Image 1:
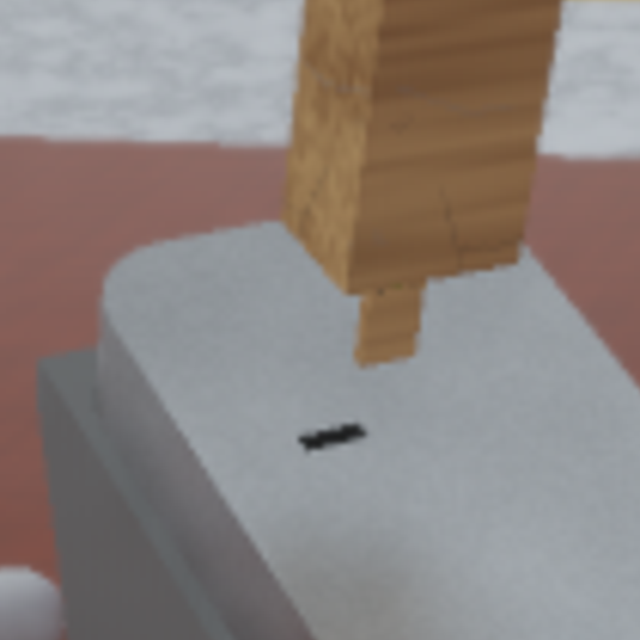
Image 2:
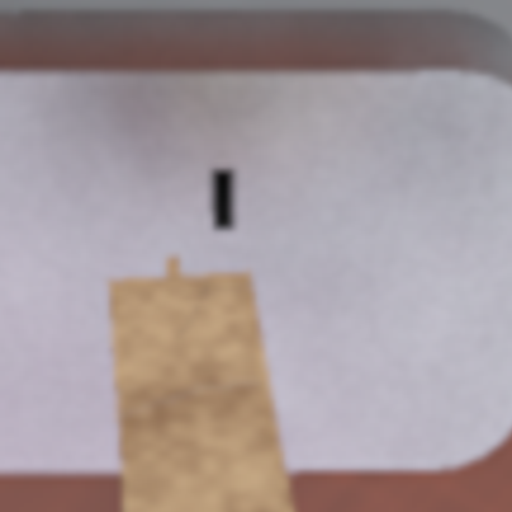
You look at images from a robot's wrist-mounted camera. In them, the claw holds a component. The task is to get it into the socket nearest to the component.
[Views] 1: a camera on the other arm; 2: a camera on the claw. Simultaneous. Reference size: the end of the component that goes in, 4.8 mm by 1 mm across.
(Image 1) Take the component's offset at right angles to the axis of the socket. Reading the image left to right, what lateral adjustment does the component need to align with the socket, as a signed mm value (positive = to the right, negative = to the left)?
-2.9 mm
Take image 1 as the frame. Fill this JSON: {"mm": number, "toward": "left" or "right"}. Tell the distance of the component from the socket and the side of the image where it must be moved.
{"mm": 2.9, "toward": "left"}
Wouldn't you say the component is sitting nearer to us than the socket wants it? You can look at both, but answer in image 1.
Yes
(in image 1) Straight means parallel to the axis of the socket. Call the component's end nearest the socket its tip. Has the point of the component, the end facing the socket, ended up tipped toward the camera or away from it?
Toward the camera
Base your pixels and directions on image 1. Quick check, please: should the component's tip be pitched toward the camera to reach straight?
No
